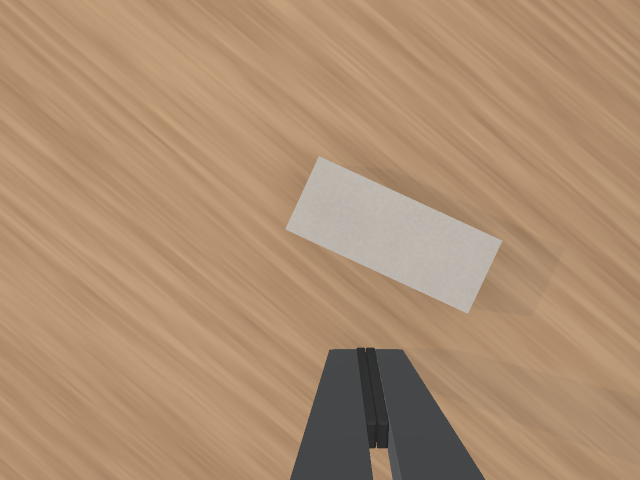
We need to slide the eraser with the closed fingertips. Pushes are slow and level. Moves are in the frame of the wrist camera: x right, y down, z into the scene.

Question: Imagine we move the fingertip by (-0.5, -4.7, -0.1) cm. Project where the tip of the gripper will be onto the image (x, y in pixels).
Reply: (346, 176)

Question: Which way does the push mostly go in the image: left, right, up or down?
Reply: up

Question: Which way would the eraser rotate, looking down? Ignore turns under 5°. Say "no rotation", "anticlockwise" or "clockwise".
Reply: clockwise

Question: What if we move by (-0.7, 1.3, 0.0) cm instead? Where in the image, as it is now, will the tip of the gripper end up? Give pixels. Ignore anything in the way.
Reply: (336, 406)
